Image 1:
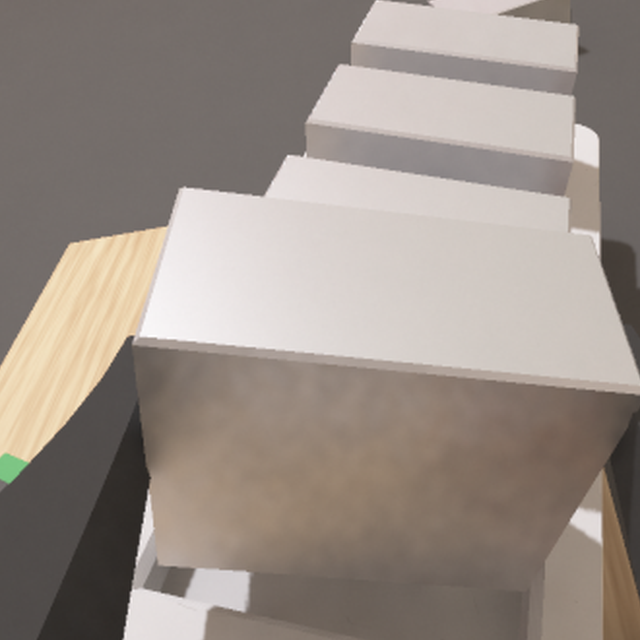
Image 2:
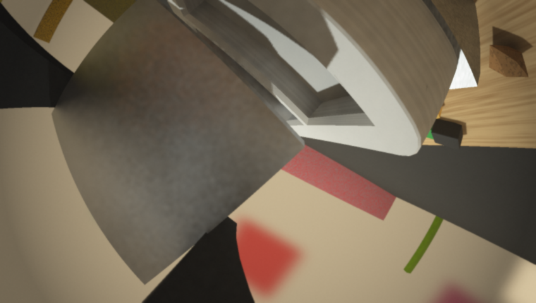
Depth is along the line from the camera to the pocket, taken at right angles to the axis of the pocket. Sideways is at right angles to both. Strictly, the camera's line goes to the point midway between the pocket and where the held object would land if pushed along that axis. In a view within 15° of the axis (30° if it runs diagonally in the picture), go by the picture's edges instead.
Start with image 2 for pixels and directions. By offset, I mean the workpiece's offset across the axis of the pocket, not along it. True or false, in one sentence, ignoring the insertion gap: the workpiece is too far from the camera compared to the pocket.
False, it is not too far from the camera.
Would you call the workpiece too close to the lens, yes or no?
Yes
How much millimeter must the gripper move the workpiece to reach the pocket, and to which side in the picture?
0.9 mm to the left
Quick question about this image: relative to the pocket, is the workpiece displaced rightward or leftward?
It's displaced rightward.
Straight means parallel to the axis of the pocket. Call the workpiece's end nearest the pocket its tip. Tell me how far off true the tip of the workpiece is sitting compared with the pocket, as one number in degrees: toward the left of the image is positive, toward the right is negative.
-4.8°
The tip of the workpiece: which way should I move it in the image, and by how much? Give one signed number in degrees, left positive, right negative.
4.8°
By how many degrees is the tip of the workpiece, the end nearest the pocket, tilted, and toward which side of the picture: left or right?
4.8° to the right
